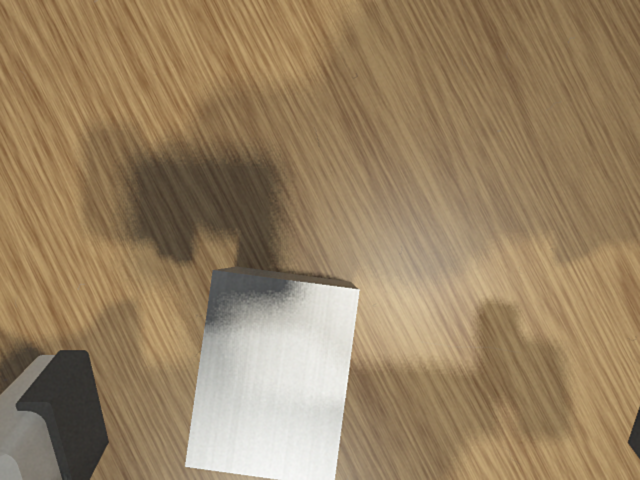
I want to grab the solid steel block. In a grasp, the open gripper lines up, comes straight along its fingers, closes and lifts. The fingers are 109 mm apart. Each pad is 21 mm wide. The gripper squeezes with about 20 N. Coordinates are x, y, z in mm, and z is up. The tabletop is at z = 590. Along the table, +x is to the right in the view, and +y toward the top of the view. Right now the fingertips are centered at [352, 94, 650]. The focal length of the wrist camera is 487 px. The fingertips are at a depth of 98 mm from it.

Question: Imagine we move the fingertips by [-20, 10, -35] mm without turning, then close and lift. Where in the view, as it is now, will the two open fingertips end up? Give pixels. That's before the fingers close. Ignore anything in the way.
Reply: [84, 323] and [483, 323]

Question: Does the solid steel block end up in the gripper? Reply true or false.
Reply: true
